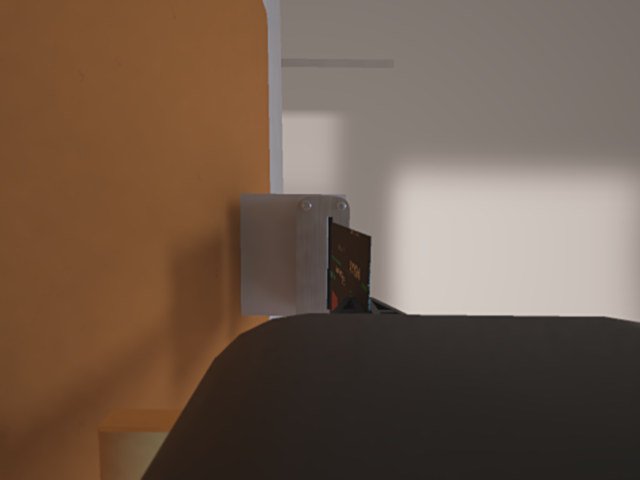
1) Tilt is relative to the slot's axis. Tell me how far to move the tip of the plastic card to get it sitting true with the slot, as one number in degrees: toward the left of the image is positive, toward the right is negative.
-5.2°
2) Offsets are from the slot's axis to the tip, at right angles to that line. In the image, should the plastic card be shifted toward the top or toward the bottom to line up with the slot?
Toward the top
